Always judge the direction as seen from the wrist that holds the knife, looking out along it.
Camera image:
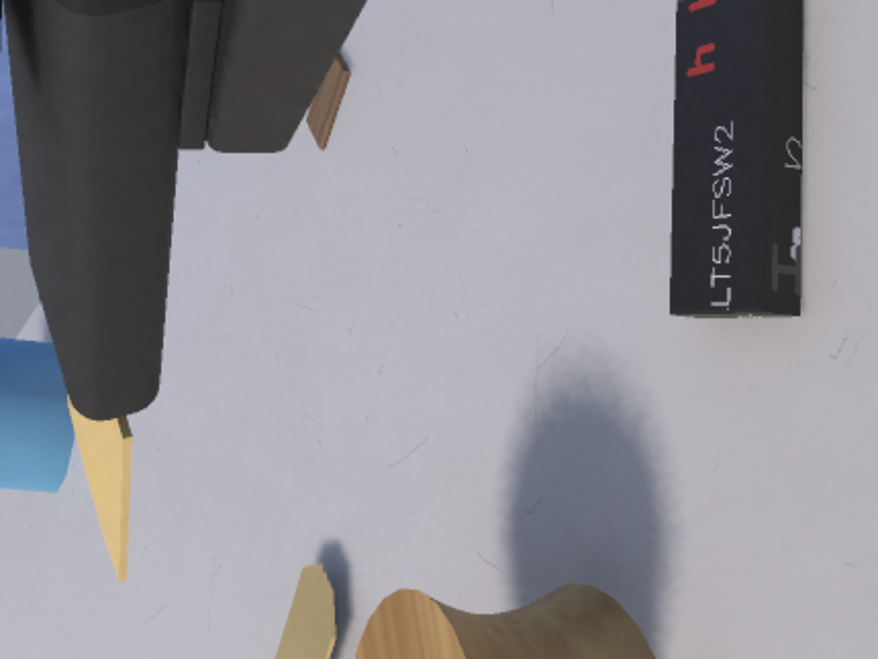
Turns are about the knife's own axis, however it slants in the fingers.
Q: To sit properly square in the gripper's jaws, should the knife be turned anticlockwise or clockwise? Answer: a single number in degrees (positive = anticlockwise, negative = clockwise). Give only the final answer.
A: -16

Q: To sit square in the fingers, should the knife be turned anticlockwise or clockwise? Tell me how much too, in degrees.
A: 16° clockwise
